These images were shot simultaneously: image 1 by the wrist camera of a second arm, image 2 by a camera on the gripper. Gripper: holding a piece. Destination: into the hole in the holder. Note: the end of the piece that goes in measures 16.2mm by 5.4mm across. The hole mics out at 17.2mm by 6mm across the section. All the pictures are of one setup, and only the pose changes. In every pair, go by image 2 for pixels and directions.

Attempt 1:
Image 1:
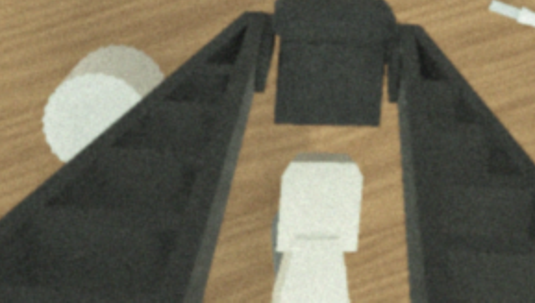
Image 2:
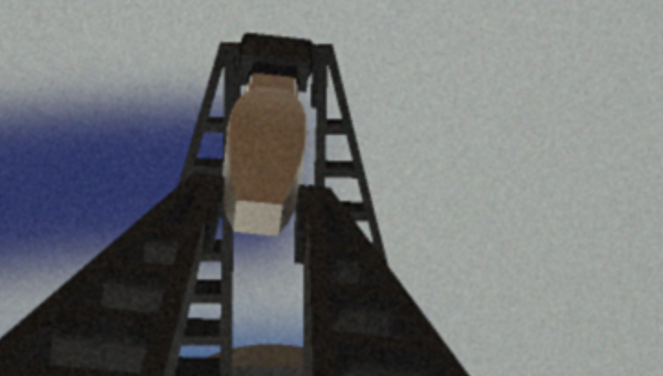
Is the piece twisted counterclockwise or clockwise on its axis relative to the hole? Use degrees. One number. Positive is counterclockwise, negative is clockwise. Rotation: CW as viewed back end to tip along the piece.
0

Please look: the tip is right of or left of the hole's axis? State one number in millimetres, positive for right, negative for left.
0.0

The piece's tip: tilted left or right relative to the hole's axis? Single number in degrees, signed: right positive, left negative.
0

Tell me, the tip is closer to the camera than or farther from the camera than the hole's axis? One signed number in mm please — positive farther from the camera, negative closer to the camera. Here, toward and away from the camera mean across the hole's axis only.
0.0

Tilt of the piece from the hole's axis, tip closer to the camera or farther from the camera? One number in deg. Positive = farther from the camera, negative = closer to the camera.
0
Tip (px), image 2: x=273, y=82
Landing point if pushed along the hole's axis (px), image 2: x=274, y=73
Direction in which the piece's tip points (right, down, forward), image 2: [-0.01, -0.23, 0.97]
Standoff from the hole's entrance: 9.2 mm

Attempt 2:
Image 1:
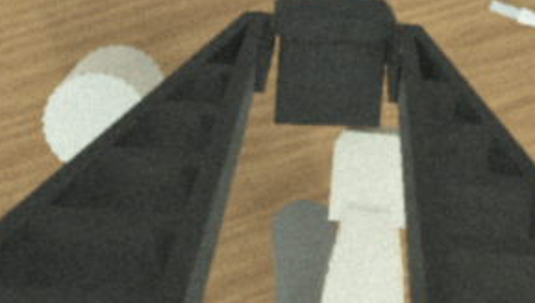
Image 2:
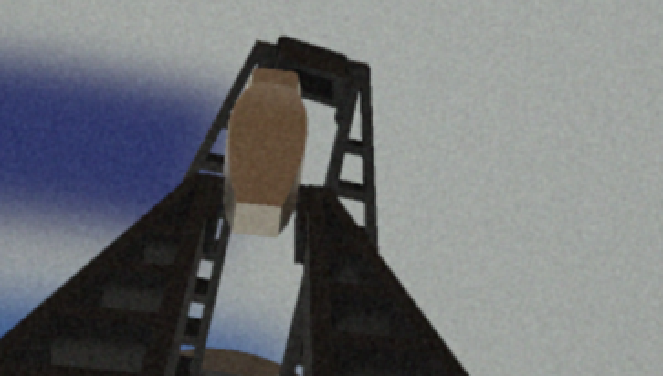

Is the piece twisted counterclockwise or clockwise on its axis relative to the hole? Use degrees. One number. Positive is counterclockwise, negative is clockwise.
11

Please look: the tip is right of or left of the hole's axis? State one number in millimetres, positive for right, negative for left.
-10.3

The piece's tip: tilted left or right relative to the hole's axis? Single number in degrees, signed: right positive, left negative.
0

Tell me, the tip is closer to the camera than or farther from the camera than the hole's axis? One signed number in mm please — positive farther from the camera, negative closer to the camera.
-2.5

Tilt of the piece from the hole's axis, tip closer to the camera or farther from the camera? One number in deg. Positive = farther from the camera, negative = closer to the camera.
-1
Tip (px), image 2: x=274, y=76
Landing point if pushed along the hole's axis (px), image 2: x=275, y=74
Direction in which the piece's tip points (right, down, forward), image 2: [0.00, -0.25, 0.97]
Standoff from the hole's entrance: 2.7 mm

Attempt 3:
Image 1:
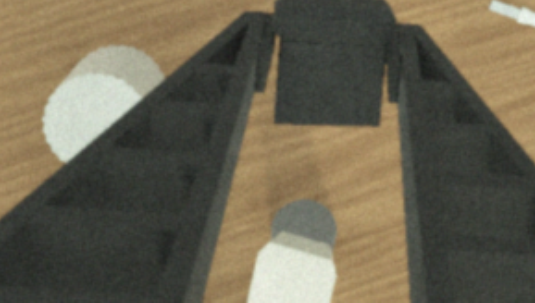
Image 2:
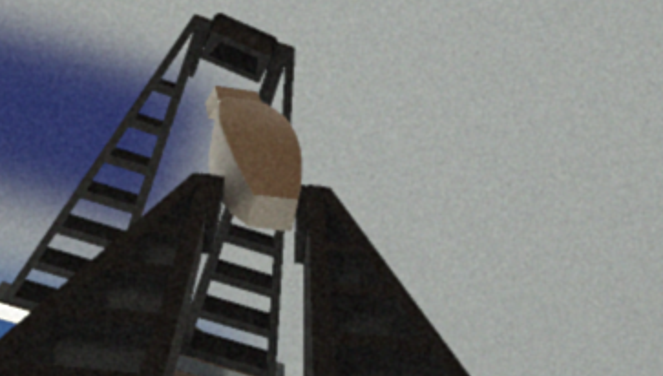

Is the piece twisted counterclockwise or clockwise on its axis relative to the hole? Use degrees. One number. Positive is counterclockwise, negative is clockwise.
14

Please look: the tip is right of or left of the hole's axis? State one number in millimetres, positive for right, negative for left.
2.5

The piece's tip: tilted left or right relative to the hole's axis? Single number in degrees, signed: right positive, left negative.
-8

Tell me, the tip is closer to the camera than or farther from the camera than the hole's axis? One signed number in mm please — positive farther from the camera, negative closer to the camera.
3.7

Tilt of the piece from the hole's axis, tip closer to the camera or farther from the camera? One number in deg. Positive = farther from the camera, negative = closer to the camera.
5
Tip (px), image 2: x=233, y=95
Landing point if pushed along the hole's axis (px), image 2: x=240, y=70
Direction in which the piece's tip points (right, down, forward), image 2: [-0.18, -0.18, 0.97]
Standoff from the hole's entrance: 26.2 mm
